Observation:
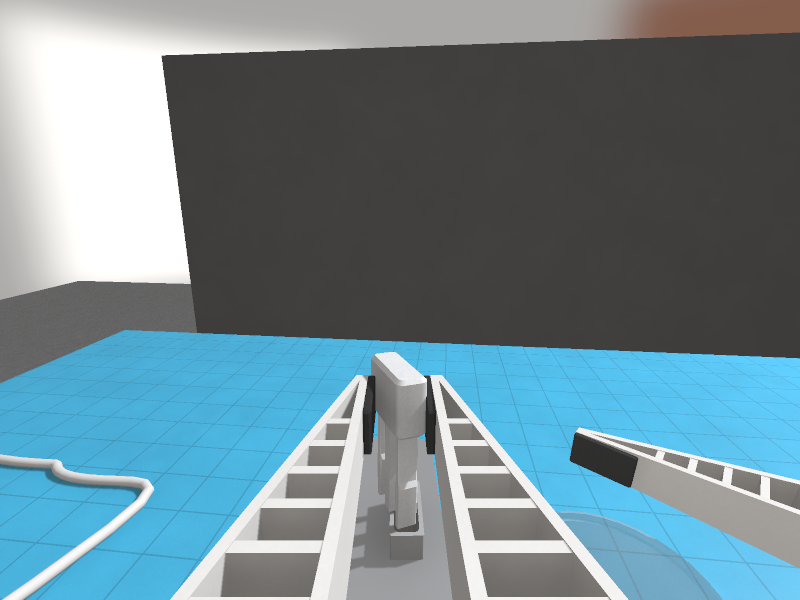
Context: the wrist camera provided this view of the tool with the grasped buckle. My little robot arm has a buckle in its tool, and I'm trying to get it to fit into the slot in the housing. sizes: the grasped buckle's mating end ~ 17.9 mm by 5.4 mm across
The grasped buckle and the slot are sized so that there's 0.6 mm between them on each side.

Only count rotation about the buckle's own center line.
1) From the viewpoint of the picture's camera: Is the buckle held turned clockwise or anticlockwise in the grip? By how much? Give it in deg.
Anticlockwise, 22°

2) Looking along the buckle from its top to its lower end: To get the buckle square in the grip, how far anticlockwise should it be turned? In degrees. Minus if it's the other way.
-22

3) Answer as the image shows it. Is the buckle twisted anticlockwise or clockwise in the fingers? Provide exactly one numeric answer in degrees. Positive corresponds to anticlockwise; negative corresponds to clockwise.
+22
